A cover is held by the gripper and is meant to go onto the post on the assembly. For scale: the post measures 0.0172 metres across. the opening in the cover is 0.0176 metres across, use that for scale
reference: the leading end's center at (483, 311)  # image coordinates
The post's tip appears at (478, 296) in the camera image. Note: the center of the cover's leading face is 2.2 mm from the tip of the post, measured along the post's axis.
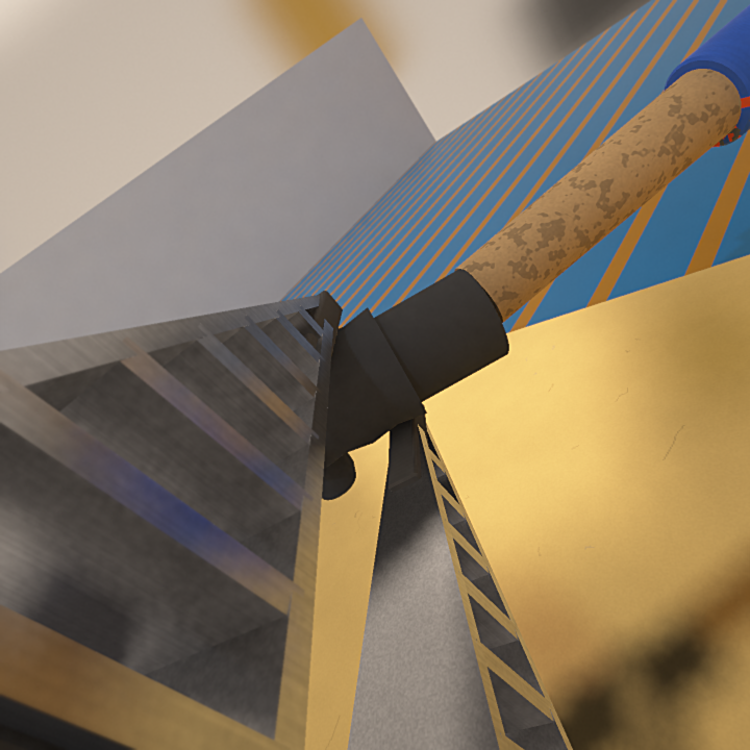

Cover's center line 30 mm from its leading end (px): (370, 375)
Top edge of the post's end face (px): (454, 269)
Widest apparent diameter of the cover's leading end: 98 px
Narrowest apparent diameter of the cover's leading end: 23 px
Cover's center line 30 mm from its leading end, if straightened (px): (384, 395)

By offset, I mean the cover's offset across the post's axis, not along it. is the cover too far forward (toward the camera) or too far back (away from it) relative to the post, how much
too far forward, 3.3 mm
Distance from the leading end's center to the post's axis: 4.8 mm
